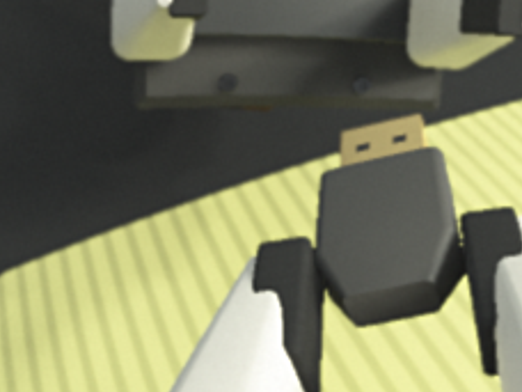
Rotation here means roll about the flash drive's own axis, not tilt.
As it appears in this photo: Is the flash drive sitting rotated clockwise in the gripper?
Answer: no
